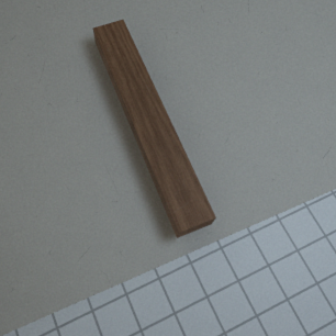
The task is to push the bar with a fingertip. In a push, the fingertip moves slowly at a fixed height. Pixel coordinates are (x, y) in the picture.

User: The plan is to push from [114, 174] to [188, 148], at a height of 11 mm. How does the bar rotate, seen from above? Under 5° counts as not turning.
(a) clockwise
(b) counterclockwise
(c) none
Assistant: b
